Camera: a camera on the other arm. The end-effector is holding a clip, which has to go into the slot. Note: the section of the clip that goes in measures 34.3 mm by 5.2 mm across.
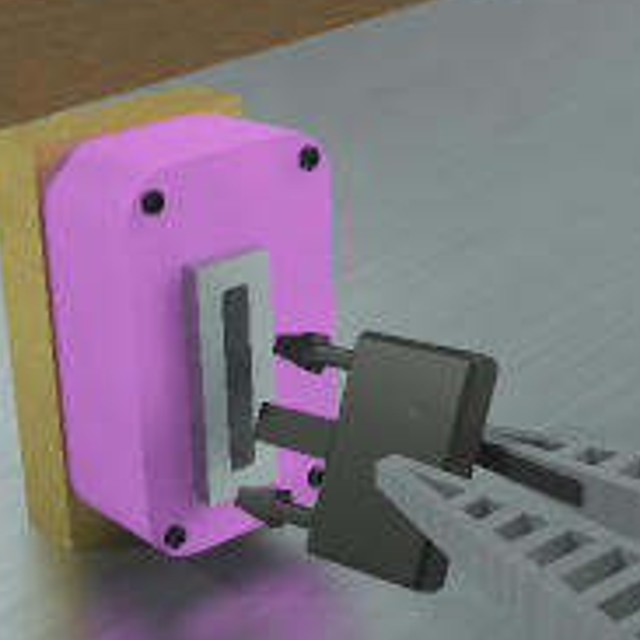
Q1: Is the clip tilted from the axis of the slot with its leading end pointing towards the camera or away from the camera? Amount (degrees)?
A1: 5.0° towards
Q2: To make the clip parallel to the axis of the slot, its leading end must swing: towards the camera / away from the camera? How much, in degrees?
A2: 5.0° away
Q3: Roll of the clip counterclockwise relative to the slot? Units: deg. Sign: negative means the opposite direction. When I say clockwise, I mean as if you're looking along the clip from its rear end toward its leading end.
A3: -27.4
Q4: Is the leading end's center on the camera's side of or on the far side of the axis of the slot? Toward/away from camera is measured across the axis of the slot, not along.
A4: far side
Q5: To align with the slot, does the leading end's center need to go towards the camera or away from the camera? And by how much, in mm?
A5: 3 mm towards
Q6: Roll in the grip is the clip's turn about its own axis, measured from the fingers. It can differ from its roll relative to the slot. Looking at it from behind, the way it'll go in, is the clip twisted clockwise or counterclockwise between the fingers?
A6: clockwise
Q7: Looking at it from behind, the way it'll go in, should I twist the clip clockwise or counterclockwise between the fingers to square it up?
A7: counterclockwise
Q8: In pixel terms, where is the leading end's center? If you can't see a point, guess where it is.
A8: [264, 421]
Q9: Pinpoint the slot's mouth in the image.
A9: [239, 380]
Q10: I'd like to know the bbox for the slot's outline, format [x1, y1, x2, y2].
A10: [221, 282, 255, 473]
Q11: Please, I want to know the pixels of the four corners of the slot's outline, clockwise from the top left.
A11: [221, 291], [248, 282], [255, 463], [230, 473]
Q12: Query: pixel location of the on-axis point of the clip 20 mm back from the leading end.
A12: [356, 447]
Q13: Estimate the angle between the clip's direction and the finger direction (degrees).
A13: 8.7
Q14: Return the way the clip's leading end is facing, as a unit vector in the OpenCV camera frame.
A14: [-0.65, -0.19, 0.74]
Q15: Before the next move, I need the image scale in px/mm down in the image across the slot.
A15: 5.6
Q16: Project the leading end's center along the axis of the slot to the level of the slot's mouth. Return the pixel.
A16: [240, 410]
